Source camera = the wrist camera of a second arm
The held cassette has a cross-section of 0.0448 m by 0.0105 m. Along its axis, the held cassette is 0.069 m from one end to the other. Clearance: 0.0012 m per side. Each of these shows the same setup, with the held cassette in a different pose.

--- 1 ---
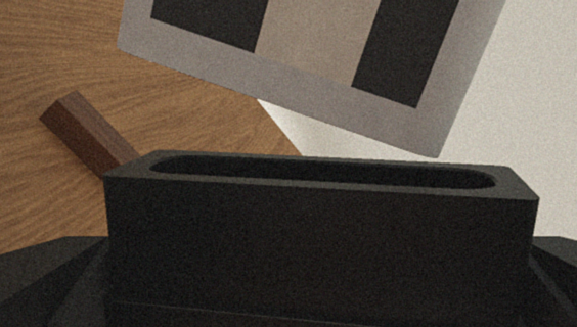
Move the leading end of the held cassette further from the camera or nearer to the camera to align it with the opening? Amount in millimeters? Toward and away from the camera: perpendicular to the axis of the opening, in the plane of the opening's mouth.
0 mm
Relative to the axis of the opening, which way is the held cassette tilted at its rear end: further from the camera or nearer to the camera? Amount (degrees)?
Nearer, 3 degrees
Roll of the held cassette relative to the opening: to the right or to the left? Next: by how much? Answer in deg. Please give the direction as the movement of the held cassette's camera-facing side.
Left, 1 degree

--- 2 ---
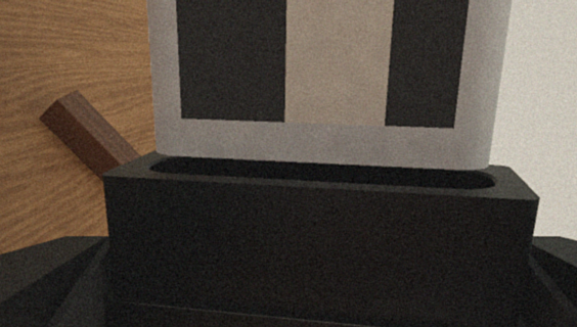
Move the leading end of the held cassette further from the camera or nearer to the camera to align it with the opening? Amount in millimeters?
0 mm
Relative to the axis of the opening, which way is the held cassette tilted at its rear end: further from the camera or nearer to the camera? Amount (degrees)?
0 degrees
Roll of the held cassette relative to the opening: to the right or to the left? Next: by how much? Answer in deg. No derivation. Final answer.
0 degrees

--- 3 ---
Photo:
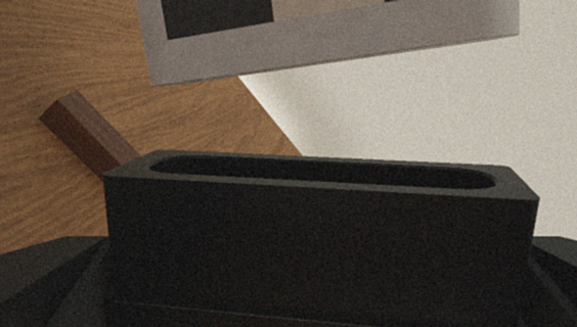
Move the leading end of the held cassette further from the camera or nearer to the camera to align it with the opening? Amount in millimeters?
Further, 4 mm
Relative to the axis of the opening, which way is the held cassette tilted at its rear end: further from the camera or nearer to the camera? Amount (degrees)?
Further, 3 degrees
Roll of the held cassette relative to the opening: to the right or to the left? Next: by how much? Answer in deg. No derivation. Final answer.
Left, 7 degrees

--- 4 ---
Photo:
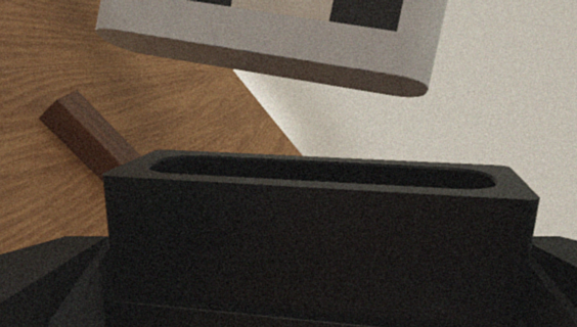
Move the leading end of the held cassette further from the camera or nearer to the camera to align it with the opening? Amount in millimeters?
Nearer, 2 mm
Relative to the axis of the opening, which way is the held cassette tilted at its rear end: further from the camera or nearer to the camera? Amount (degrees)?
Further, 16 degrees
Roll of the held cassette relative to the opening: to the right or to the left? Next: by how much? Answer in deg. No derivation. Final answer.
0 degrees

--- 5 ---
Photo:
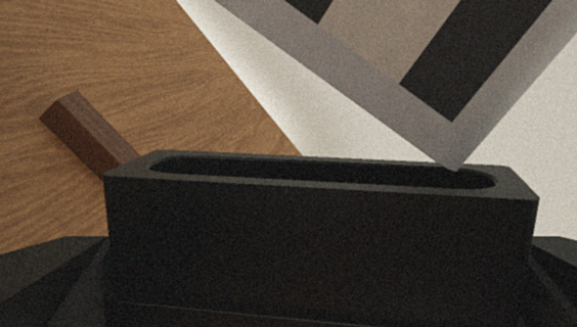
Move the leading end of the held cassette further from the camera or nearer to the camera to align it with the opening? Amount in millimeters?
Nearer, 4 mm
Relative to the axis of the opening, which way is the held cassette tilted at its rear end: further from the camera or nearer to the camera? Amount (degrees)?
Nearer, 10 degrees
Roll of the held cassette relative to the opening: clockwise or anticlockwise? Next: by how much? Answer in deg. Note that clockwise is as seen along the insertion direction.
Clockwise, 2 degrees

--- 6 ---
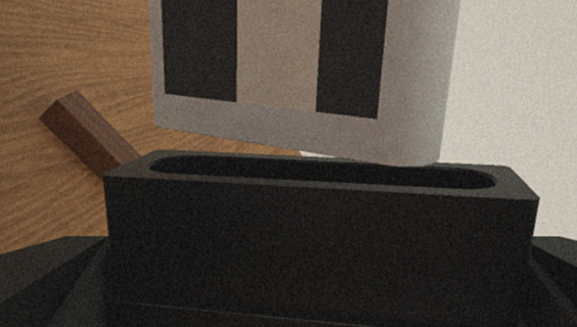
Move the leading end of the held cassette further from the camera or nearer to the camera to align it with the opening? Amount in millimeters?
Nearer, 2 mm
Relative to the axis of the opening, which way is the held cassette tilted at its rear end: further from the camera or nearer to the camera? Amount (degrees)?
Nearer, 1 degree
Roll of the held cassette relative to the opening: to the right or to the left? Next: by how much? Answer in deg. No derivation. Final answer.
Left, 25 degrees

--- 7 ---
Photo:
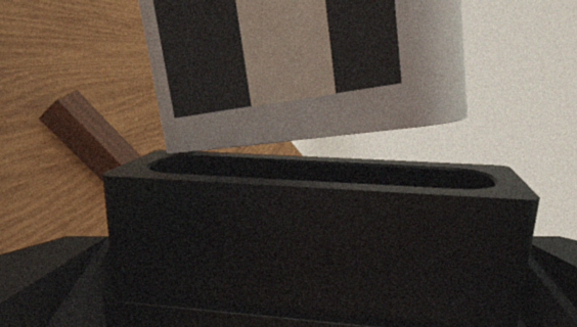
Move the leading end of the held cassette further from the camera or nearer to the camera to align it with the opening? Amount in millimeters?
Nearer, 1 mm
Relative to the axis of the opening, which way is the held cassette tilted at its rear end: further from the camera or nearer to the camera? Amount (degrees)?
Further, 5 degrees
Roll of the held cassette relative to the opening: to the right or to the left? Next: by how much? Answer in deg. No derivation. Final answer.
Left, 21 degrees

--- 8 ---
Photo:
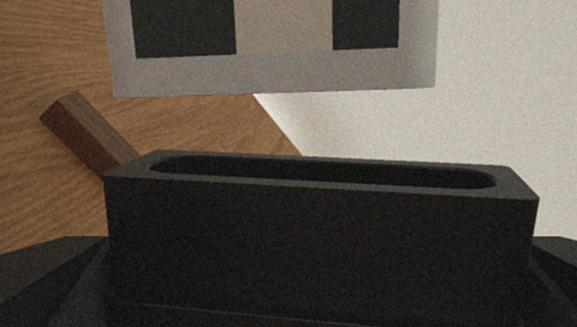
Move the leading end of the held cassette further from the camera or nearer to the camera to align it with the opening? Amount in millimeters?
Nearer, 5 mm
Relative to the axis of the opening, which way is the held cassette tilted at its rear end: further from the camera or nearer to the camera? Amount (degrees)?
Further, 2 degrees
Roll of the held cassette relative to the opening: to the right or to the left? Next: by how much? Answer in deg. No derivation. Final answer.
Right, 3 degrees
